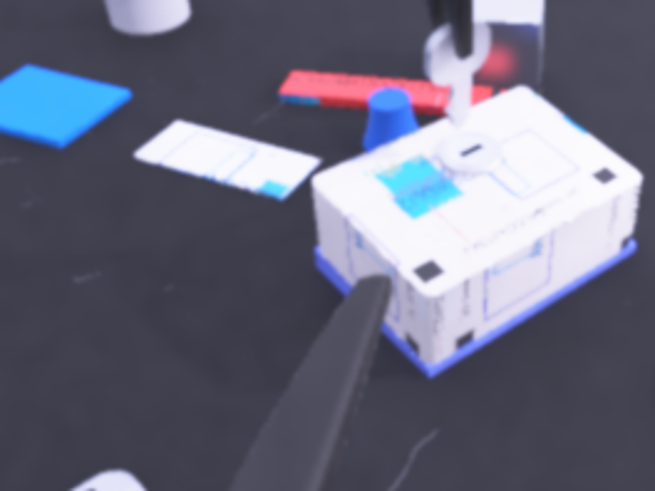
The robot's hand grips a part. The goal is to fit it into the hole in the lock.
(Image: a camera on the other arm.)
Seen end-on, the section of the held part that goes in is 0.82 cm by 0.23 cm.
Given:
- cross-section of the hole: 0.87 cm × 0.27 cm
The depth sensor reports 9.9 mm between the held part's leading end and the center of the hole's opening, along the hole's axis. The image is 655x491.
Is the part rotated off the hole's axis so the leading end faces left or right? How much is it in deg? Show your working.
Leading end at (457, 126)
20 mm back along its center line: (457, 82)
If it were straight, that would be at (457, 74)
The difference has a component of 0.1 px left
At about 3.4 px/mm, that's 0.1 / 3.4 = 0.0 mm
Its rear end leans asin(0.0 / 20) = 0° that way
=> 0°
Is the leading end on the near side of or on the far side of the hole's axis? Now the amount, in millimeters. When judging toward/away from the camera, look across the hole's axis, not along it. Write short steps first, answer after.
Leading end at (457, 126), hole at (471, 150)
Gap along the axis ≈ 9.9 mm
Pushed straight in, it lands at (456, 150)
Its miss has a component of 0.3 px to the near side
Scale that way ≈ 2.01 px/mm
Offset = 0.3 / 2.01 = 0.1 mm
=> Near side, 0.1 mm
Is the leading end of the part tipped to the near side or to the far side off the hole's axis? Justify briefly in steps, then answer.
If it were straight, the part would be seen about 51° from end-on
It's seen about 41° from end-on
Its rear end leans 51 - 41 = 10° to the near side, so its leading end points to the far side
=> Far side
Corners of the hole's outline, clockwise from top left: (457, 153), (479, 143), (484, 147), (462, 158)
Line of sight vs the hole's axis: 50°
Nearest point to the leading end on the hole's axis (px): (471, 126)
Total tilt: 10°
